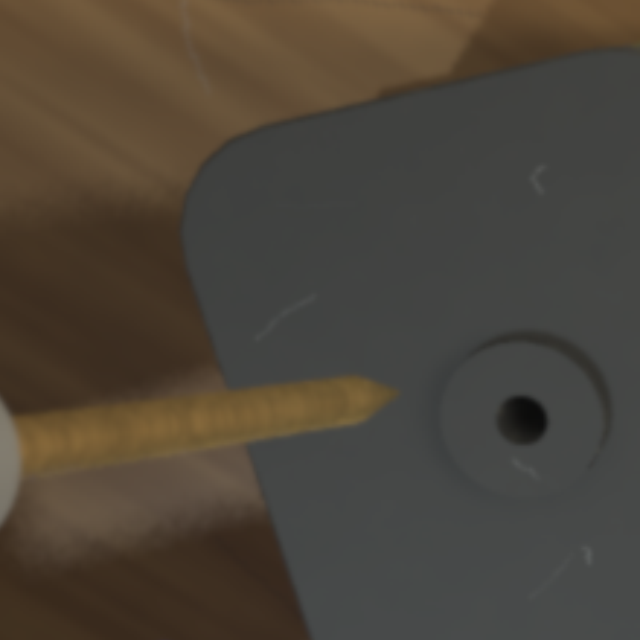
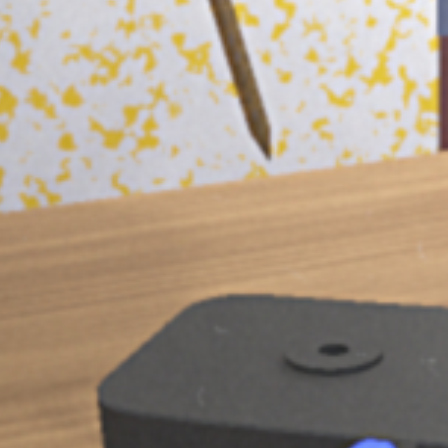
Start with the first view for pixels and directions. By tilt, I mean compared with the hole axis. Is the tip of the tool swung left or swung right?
It's swung right.

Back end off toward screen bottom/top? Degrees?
Toward screen top, 8°

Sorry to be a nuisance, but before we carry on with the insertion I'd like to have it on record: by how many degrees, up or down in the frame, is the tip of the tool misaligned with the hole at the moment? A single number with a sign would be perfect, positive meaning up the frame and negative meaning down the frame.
-8°

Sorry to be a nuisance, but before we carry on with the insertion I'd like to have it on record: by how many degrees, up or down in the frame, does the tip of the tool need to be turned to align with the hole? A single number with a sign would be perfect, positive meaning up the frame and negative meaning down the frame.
+8°

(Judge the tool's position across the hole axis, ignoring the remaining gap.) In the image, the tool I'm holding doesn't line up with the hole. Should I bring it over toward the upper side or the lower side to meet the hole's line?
lower

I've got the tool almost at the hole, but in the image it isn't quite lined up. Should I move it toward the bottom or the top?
bottom

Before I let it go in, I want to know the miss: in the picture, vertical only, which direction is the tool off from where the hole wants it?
Up
